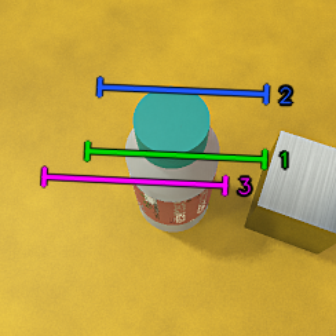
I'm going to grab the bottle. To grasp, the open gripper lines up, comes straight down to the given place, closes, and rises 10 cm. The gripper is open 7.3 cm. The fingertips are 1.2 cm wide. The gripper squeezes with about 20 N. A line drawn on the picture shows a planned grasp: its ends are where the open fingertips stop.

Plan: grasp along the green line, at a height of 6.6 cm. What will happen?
It's held firmly, and lifts cleanly.
